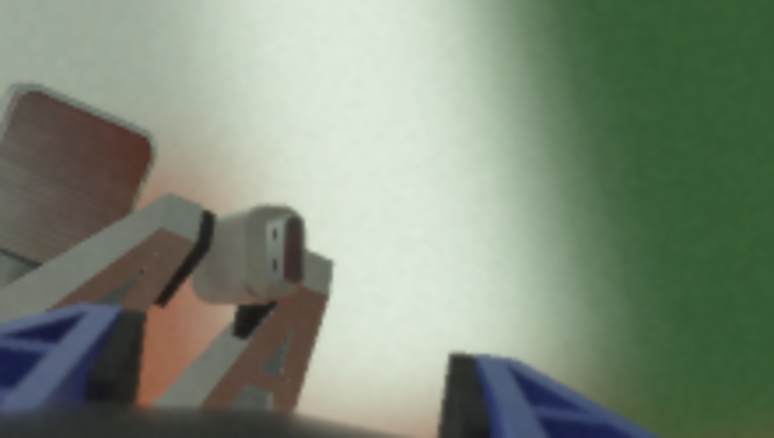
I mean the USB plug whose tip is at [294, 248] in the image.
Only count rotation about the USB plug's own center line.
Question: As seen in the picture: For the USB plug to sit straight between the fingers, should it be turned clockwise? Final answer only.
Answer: yes
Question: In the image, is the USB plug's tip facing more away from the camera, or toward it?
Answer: toward
